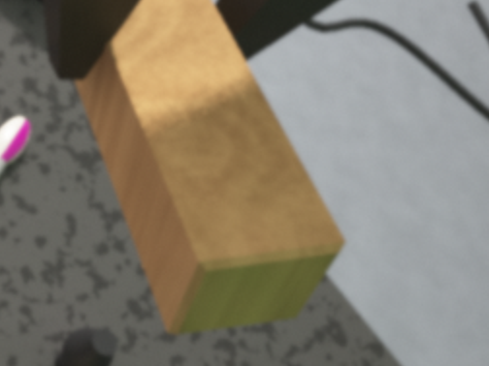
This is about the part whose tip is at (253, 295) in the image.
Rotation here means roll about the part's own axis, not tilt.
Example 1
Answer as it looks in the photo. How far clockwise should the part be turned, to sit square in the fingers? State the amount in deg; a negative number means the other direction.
+16
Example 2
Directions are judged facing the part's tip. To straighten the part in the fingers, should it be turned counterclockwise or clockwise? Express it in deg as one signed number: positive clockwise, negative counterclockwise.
+16
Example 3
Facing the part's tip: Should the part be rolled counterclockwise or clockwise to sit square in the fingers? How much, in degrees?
16 deg clockwise
